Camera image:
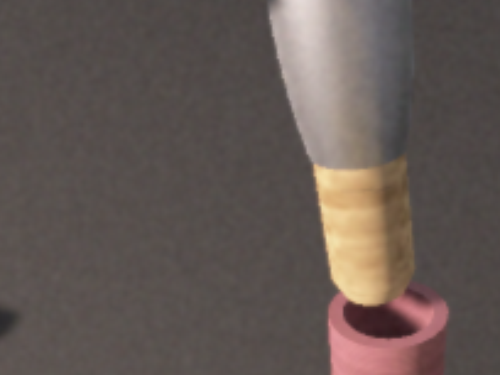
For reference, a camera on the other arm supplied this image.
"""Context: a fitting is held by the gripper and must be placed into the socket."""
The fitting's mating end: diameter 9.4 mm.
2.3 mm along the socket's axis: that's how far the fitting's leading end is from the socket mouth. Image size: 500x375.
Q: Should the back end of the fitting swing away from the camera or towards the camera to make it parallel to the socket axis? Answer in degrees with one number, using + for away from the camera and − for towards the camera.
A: -2.8
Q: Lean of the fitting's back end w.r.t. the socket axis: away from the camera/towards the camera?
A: away
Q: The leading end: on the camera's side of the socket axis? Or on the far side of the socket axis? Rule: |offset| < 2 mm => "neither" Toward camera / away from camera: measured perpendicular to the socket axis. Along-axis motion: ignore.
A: neither
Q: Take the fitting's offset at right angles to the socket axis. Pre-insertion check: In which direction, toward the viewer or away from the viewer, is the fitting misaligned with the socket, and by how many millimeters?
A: Away from the viewer, 1.3 mm
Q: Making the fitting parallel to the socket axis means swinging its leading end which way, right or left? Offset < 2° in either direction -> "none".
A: left
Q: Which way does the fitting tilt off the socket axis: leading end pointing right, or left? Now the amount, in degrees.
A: 5.4° right
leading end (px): (375, 288)
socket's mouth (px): (388, 310)
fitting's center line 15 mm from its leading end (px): (360, 162)
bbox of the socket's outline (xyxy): [343, 285, 433, 338]
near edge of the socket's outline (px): (388, 338)
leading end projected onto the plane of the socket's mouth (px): (375, 304)
